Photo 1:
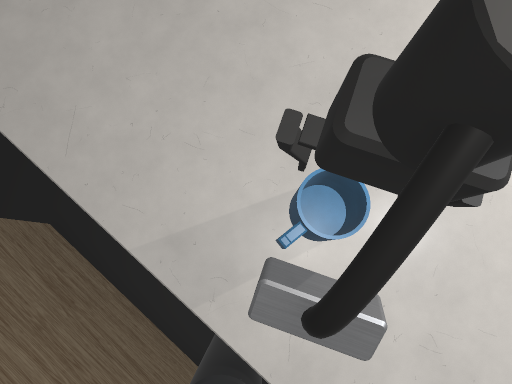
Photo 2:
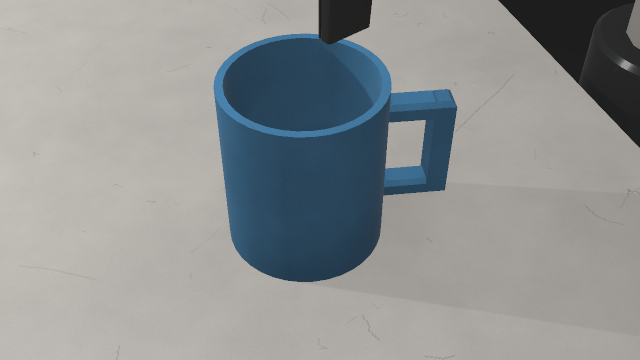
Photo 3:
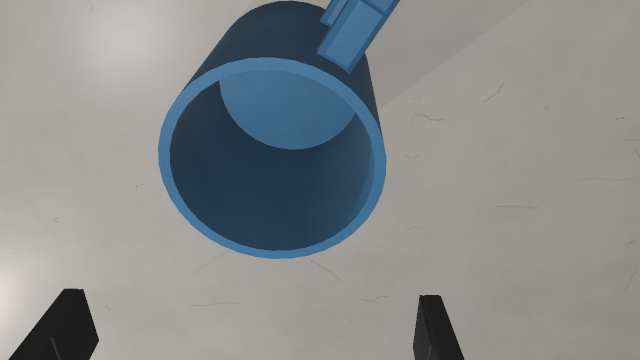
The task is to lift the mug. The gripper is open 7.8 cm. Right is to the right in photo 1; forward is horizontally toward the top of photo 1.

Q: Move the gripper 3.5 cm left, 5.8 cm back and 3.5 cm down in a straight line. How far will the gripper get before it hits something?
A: All the way
